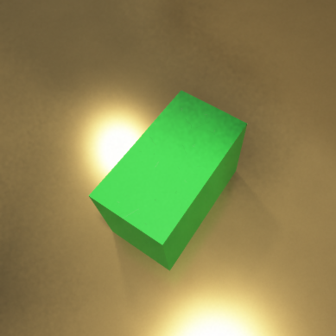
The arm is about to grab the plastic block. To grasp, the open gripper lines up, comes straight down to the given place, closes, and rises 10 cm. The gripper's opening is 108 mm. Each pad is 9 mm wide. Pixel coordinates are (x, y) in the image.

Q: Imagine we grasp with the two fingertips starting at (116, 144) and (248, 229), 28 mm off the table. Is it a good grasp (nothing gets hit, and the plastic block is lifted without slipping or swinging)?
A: Yes.
